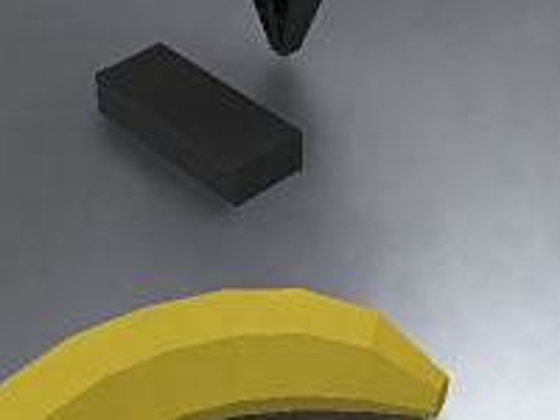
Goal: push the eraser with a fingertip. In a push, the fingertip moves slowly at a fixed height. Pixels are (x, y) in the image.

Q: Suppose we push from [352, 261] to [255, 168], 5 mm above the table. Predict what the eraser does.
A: It slides along with almost no turn.
